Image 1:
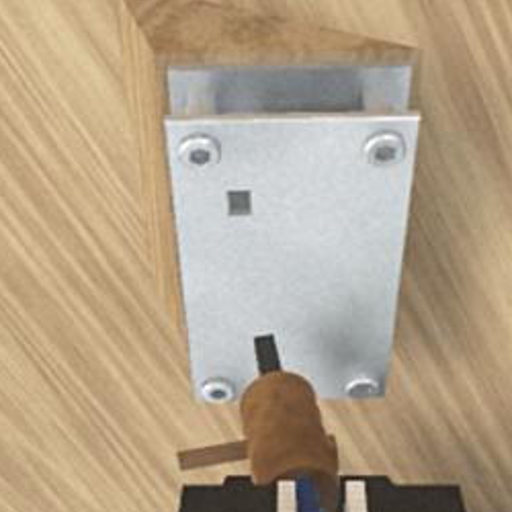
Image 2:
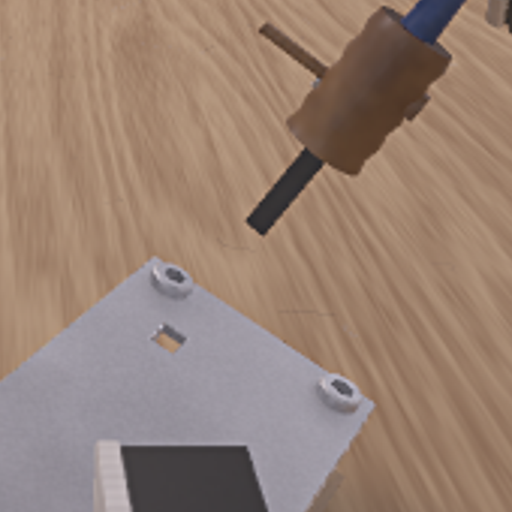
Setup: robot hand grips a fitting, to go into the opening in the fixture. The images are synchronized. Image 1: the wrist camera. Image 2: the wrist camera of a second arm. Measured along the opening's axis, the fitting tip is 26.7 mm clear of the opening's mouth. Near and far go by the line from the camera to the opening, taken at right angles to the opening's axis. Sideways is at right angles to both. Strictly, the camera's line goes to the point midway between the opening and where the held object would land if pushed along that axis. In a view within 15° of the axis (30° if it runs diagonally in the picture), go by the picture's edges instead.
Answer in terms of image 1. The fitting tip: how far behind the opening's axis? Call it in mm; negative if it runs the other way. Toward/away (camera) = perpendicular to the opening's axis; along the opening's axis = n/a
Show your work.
Image 1: tip at (264, 347), opening at (239, 204)
Image 2: tip at (257, 225), opening at (169, 337)
Let g be the gap along the axis, d the offset away from image 1's camera, and s the offset to the right in image 1
s ≈ 3.9 mm
In image 1 it looks 22.8 mm out along the axis: 0.68 g + 0.73 d - 0.01 s = 22.8
In image 2 it looks 18.9 mm out along the axis: 0.85 g - 0.52 d - 0.09 s = 18.9
Solving: g = 26.6 mm, d = 6.5 mm
So: 6.5
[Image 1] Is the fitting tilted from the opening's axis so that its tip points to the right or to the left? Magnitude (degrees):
7° left
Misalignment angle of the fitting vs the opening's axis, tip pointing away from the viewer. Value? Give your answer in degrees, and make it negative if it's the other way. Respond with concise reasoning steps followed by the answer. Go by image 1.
If it were straight, the fitting would be seen about 51° from end-on
It's seen about 40° from end-on
Its back end leans 51 - 40 = 11° toward the viewer, so its tip points away from the viewer
So: 11
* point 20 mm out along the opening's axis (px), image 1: (239, 290)
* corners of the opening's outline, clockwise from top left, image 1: (228, 191), (250, 191), (250, 216), (229, 217)
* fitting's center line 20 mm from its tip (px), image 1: (285, 435)
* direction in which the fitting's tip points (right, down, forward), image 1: [-0.16, -0.59, 0.79]
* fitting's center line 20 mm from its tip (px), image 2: (353, 109)
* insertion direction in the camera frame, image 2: [-0.34, 0.79, 0.50]
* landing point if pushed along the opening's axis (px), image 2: (173, 370)
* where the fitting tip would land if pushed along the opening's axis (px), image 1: (262, 230)
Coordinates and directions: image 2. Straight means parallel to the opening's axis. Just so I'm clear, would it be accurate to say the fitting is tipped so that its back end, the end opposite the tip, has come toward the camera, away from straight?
No
